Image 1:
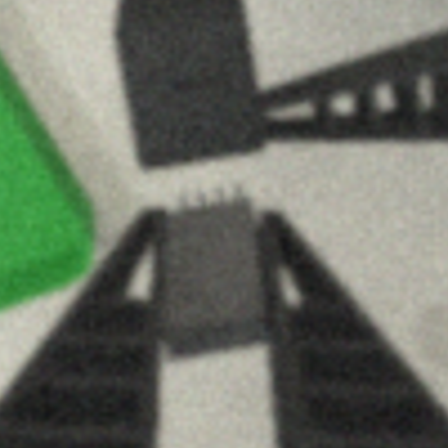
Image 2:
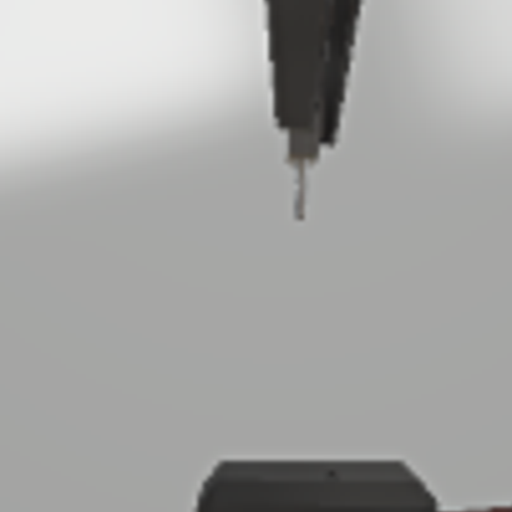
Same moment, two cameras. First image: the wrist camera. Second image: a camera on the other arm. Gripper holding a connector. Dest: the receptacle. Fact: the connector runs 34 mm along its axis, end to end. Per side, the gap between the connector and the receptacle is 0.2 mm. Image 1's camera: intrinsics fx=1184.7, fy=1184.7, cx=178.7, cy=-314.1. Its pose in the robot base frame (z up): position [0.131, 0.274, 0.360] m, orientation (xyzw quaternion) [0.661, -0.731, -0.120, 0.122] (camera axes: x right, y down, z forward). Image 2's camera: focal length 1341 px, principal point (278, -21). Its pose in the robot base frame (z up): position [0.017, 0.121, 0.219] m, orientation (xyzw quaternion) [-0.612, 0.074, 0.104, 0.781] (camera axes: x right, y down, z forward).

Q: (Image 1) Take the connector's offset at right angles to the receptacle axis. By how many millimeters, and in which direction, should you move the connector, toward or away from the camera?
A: 3.5 mm toward the camera
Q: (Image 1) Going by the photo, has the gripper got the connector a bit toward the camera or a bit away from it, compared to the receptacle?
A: A bit away from the camera, 3.5 mm.
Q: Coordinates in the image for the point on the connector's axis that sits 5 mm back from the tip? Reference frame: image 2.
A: (301, 174)
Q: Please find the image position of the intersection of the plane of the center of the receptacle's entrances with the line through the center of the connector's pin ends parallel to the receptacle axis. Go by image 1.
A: (206, 103)
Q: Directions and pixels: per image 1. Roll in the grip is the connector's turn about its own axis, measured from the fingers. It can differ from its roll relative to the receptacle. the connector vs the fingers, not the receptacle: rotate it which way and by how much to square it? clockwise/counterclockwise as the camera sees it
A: clockwise, 12°
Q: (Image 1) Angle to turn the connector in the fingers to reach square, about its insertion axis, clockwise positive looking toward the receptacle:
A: +12°
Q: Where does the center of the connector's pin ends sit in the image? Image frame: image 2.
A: (299, 218)
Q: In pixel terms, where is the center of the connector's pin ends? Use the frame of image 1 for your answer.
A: (210, 191)
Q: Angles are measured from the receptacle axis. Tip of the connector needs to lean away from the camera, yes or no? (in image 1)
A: No
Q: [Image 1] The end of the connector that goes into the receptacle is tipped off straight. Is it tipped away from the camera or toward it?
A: away
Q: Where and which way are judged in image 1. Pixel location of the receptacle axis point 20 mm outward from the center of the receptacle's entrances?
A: (205, 141)
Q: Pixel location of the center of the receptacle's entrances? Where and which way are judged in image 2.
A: (330, 472)
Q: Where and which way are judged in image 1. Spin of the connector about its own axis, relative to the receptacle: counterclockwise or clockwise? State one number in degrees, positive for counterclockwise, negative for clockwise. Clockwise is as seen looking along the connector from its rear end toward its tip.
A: 1
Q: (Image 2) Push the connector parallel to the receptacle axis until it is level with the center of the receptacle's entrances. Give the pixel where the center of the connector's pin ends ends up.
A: (298, 472)
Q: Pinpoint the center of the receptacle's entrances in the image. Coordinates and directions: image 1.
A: (202, 82)
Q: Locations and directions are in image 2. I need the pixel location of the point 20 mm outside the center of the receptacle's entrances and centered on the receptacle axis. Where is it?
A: (330, 286)
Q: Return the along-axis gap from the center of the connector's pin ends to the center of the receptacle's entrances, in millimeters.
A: 27.6 mm
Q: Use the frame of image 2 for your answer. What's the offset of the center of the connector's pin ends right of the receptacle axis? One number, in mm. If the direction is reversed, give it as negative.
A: -3.6
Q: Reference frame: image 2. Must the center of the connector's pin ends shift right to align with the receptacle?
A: Yes
